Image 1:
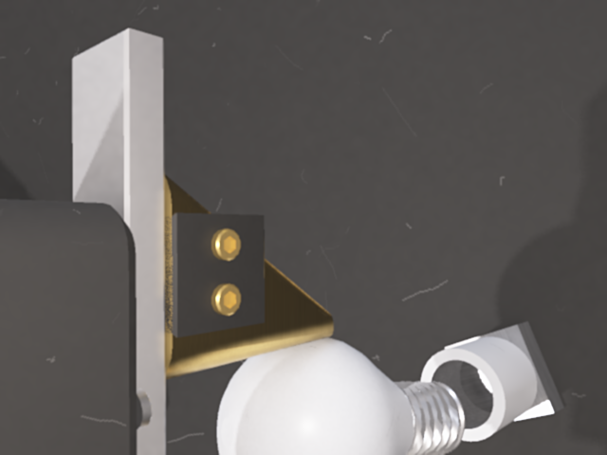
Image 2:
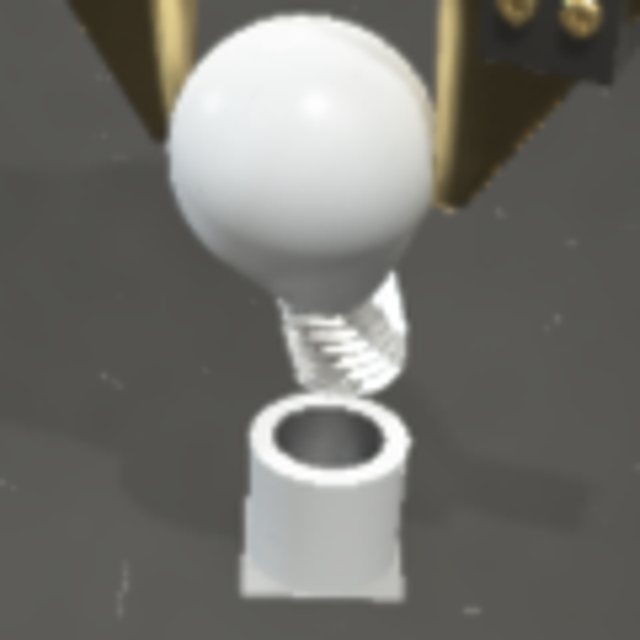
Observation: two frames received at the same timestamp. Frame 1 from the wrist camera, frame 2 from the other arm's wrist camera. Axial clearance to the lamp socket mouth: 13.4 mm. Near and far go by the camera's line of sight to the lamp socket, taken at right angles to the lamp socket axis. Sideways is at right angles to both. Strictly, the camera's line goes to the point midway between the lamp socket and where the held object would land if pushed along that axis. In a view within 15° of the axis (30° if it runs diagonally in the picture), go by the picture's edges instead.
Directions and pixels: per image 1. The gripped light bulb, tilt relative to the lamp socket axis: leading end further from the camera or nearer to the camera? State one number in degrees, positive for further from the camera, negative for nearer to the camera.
-7

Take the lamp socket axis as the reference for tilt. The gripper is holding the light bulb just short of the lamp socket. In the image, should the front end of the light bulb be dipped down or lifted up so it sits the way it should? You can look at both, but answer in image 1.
up

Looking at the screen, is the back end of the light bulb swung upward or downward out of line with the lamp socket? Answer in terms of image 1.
upward

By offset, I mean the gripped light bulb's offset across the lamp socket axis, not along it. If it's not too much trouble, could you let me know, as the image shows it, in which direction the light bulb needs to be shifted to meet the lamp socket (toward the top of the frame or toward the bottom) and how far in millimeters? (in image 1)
Toward the top of the frame, 3 mm

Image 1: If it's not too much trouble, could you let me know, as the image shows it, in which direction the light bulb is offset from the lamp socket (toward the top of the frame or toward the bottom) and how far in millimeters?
Toward the bottom of the frame, 3 mm
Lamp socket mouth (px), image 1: (460, 394)
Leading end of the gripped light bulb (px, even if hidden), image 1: (439, 417)
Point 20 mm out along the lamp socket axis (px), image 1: (420, 413)
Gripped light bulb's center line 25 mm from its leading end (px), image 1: (359, 422)
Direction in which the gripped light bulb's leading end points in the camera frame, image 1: [0.83, 0.14, 0.54]
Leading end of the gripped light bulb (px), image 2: (351, 362)
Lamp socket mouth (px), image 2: (329, 437)
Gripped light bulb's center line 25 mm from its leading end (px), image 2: (322, 230)
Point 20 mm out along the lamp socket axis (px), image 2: (336, 324)
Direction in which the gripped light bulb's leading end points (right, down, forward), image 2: [0.25, 0.68, 0.69]
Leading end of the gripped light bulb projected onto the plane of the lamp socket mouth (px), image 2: (346, 436)
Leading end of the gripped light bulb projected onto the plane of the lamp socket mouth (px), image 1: (465, 403)

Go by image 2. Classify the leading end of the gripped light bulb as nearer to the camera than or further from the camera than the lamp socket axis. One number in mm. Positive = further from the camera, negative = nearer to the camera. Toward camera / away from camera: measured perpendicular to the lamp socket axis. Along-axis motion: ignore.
0
